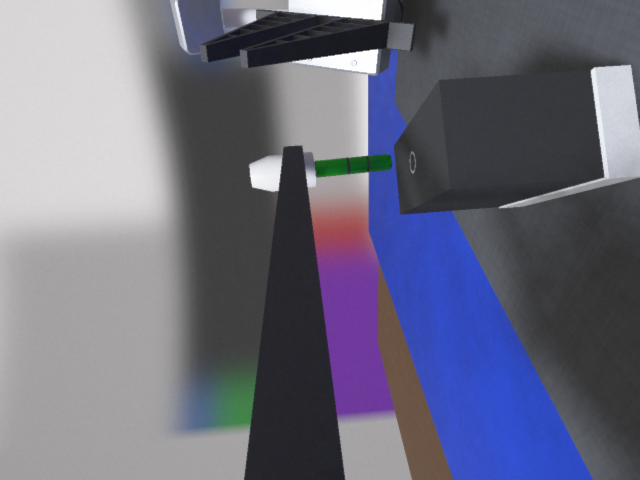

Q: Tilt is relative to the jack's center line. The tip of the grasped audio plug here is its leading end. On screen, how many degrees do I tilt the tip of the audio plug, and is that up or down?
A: 2°, down

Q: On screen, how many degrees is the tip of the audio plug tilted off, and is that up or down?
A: 2°, up

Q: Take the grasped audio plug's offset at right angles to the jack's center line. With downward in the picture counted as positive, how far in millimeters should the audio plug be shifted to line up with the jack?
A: +1 mm

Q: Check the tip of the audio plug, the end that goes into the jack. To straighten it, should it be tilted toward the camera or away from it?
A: Toward the camera

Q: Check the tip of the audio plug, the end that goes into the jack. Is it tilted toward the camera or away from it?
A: Away from it

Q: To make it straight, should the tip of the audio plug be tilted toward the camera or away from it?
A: The tip should be tilted 5° toward the camera.

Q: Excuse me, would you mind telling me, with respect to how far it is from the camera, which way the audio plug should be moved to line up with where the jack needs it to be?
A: Farther from the camera

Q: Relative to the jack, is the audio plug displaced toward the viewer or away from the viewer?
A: Toward the viewer
